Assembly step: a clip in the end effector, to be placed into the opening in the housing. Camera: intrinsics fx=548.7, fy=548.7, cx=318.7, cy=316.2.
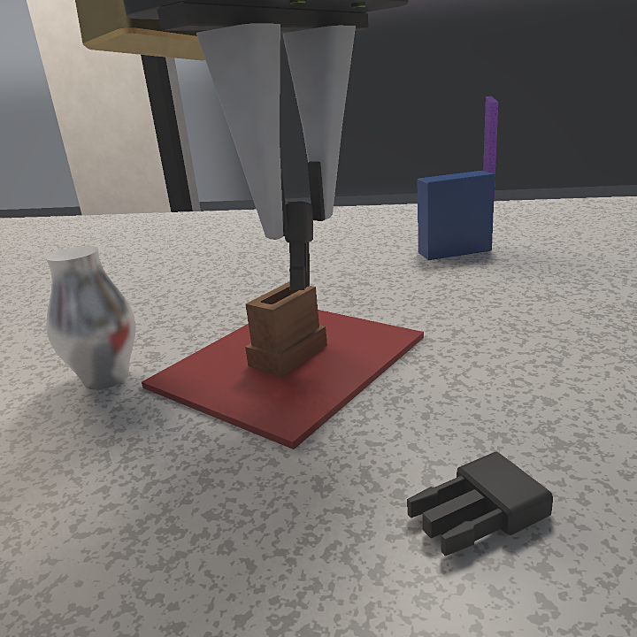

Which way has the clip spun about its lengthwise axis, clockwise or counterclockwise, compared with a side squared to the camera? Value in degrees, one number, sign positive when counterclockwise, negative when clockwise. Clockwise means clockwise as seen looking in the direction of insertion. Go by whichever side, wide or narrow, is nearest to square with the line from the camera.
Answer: -8

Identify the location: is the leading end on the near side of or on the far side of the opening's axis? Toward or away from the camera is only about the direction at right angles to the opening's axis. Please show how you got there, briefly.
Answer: Leading end at (300, 288), opening at (281, 295)
Gap along the axis ≈ 5.3 mm
Pushed straight in, it lands at (301, 299)
Its miss has a component of 7.0 px to the near side
Scale that way ≈ 0.85 px/mm
Offset = 7.0 / 0.85 = 8.2 mm
Final answer: near side

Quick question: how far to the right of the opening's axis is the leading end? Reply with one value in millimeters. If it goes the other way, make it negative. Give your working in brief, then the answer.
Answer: Leading end at (300, 288), opening at (281, 295)
Gap along the axis ≈ 5.3 mm
Pushed straight in, it lands at (301, 299)
Its miss has a component of 19.3 px right
Scale that way ≈ 2.35 px/mm
Offset = 19.3 / 2.35 = 8.2 mm
Final answer: 8.2

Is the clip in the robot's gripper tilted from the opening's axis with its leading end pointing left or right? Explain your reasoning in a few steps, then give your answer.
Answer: Leading end at (300, 288)
30 mm back along its center line: (299, 214)
If it were straight, that would be at (292, 216)
The difference has a component of 7.5 px right
At about 2.5 px/mm, that's 7.5 / 2.5 = 3.0 mm
Its back end leans asin(3.0 / 30) = 6° that way, so its leading end points left
Final answer: left

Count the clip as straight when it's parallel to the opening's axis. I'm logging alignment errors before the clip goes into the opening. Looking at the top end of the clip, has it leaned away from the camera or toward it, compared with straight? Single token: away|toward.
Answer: away

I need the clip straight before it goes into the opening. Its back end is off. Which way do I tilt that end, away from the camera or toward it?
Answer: Toward the camera.

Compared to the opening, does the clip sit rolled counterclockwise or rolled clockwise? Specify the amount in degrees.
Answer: counterclockwise, 31°

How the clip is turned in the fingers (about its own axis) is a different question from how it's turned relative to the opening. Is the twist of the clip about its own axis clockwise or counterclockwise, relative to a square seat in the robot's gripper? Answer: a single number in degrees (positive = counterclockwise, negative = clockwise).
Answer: 32

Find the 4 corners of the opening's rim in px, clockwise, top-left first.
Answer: (259, 302), (290, 286), (302, 288), (272, 304)
